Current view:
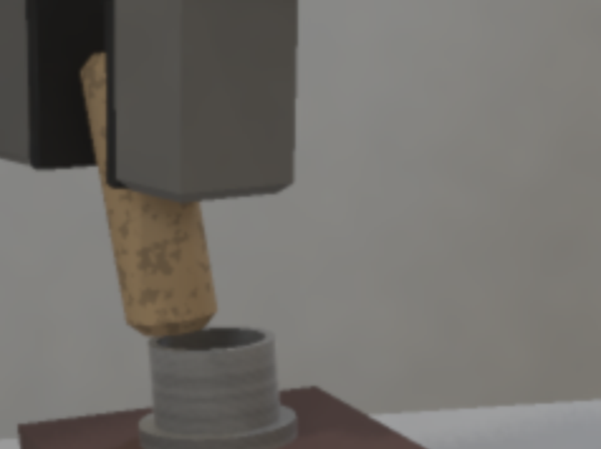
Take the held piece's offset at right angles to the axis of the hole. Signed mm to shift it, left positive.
-4.6 mm
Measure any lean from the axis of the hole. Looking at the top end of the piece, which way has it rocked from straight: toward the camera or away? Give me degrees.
Away from the camera, 3°
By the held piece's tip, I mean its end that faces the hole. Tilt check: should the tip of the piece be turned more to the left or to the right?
left
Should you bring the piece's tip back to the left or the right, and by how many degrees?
The left, 5°
